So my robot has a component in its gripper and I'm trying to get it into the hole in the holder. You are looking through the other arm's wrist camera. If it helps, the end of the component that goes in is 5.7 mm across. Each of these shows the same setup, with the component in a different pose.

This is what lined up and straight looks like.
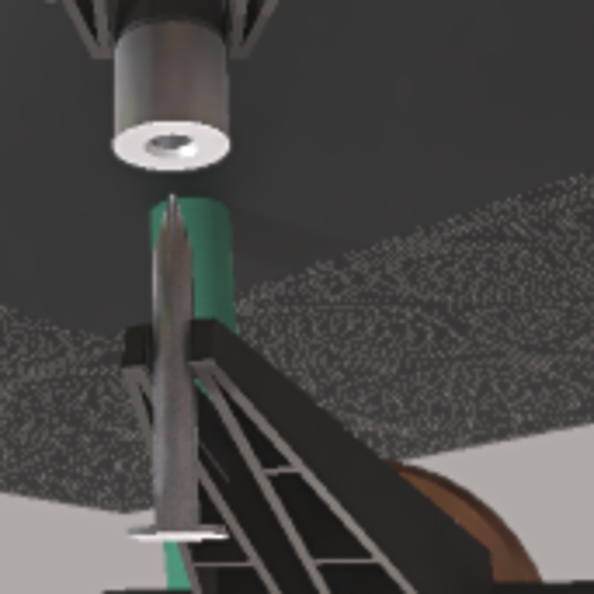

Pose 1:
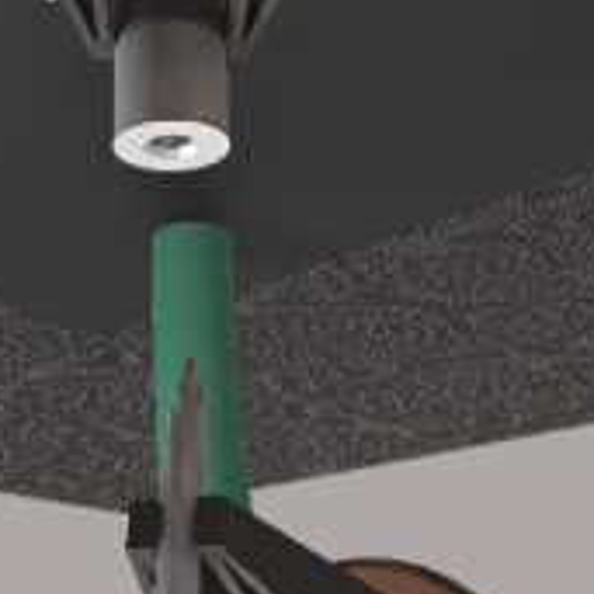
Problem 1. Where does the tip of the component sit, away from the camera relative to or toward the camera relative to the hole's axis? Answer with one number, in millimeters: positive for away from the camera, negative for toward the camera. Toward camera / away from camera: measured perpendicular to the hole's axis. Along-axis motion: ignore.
7.7
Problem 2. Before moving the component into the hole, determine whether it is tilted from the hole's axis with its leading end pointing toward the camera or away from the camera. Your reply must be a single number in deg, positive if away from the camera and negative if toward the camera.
1

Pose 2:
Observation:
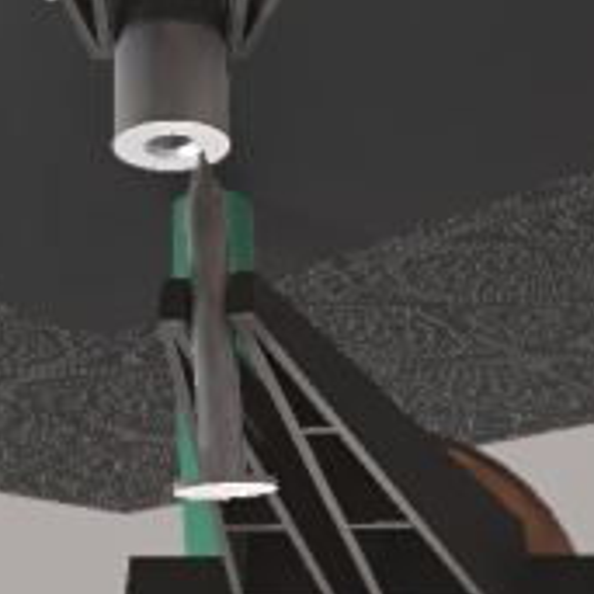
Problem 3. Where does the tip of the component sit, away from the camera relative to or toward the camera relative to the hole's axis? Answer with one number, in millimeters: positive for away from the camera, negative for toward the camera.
-5.0
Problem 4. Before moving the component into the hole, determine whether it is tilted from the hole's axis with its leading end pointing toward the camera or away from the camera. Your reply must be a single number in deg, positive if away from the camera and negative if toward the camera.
2

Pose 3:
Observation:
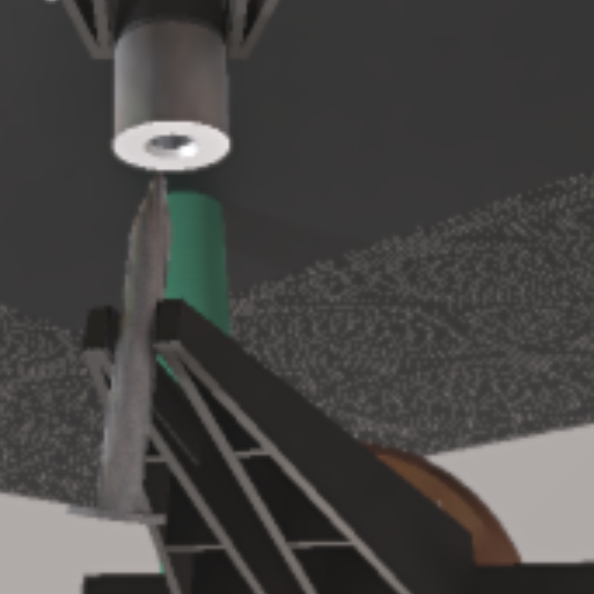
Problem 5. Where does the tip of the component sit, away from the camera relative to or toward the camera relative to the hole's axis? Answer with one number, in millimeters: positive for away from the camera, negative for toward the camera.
-5.7
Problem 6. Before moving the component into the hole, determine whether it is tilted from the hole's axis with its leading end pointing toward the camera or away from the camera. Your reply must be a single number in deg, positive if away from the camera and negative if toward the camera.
-7

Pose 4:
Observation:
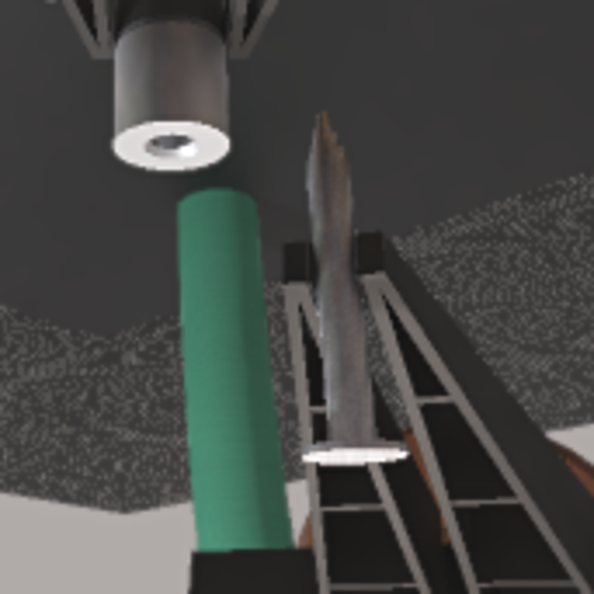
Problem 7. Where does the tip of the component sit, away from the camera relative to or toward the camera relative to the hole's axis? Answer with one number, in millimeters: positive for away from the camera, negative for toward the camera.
-9.4
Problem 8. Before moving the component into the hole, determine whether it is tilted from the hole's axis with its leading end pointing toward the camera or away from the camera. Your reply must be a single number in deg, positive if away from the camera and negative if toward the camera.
0

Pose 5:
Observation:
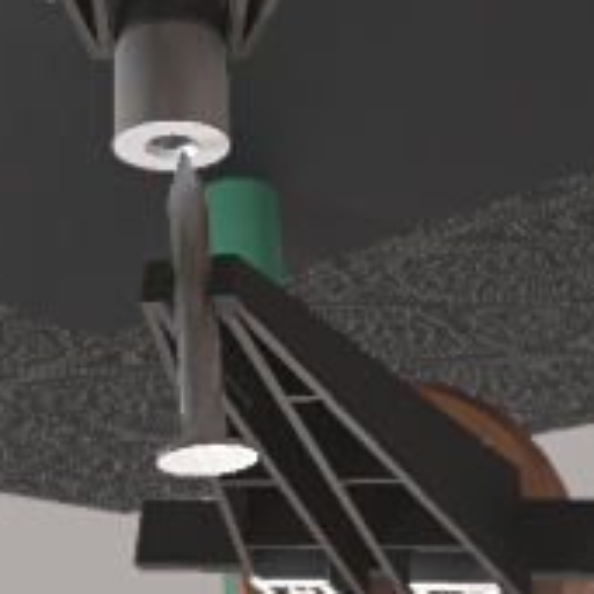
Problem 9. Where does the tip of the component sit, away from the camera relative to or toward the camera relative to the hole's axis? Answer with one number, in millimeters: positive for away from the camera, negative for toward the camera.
1.2
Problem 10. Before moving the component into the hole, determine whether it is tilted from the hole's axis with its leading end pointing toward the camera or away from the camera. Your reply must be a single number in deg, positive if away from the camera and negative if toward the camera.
8

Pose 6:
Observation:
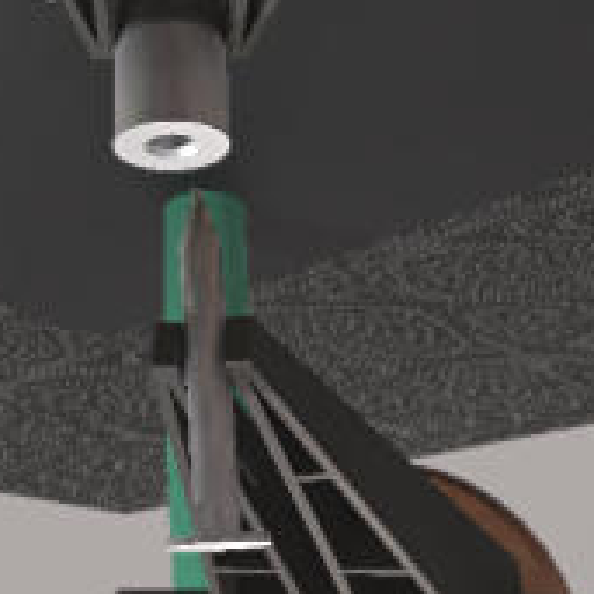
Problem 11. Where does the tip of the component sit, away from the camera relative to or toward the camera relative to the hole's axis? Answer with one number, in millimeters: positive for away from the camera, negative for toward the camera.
-6.5
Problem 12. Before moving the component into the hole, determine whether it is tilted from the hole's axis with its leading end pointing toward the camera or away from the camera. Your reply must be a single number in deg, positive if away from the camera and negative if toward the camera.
1

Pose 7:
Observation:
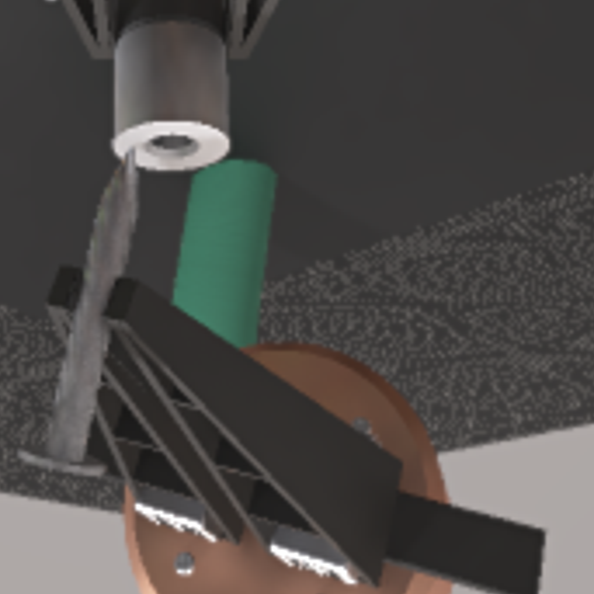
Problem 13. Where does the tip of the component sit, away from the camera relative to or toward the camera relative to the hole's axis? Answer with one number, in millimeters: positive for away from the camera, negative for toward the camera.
-0.4
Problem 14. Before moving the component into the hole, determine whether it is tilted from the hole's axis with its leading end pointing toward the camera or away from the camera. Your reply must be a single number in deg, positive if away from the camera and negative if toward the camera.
-15
